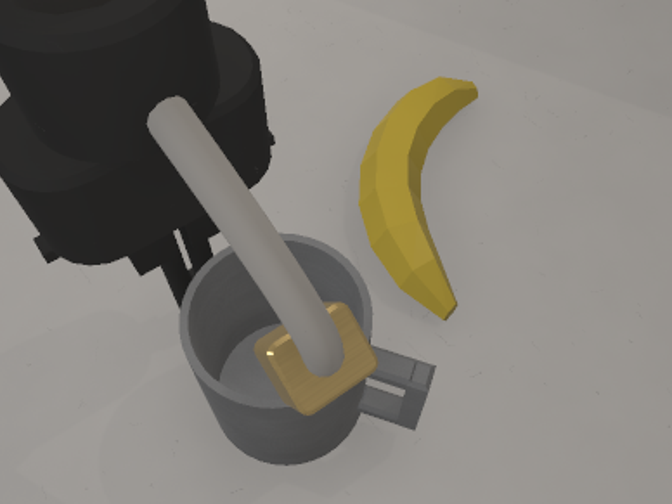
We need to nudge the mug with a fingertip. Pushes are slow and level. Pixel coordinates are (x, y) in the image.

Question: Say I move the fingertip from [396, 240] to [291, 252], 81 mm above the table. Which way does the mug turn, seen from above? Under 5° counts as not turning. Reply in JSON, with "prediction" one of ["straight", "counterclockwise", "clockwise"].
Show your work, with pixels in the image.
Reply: In the image, it goes mostly left.
The center of mass is at [296, 365]. Projected to the push's height, it's at [291, 323].
The push's line passes above the center of mass.
Pushing left, above the center of mass, turns it counterclockwise.
Answer: {"prediction": "counterclockwise"}
